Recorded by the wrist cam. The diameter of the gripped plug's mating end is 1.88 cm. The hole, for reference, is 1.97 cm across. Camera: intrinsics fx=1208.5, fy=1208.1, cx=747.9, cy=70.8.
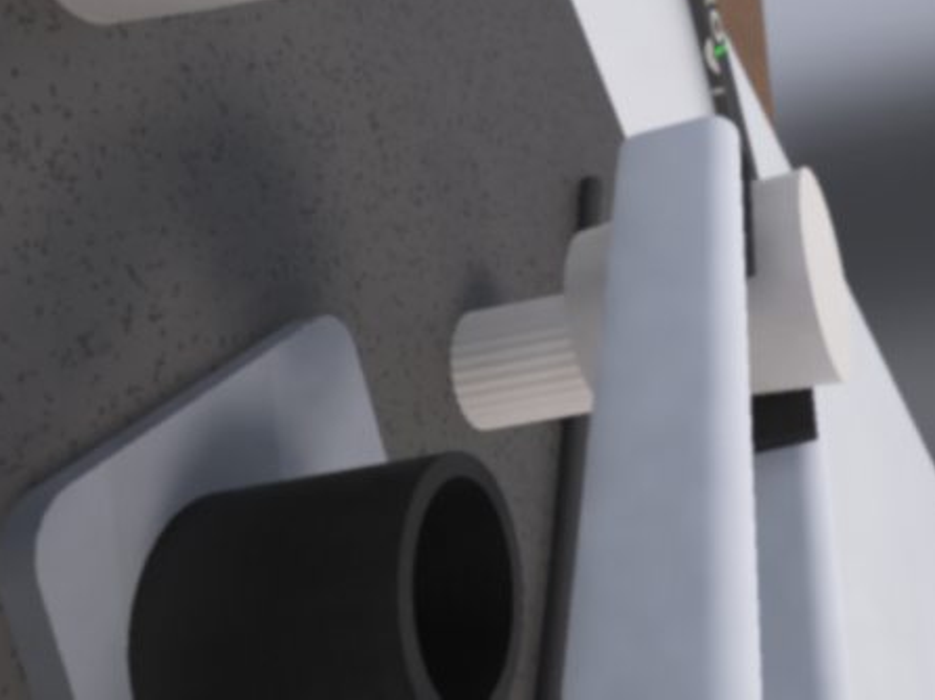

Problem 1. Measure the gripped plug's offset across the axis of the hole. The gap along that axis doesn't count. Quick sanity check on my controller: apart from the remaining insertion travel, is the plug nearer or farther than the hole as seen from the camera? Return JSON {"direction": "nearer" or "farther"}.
{"direction": "farther"}
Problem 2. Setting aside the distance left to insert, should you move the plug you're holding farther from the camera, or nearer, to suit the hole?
Nearer
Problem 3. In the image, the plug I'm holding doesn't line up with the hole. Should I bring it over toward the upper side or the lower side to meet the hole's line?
lower
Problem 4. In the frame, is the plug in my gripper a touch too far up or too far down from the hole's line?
up
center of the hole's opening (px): (466, 590)
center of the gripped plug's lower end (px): (598, 317)
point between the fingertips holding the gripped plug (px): (722, 252)
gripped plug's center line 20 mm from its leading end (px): (799, 278)
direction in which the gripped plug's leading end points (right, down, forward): [-0.96, 0.22, 0.18]
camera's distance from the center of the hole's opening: 12.0 cm
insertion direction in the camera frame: [-0.96, 0.22, 0.18]
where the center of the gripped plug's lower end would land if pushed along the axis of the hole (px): (467, 341)
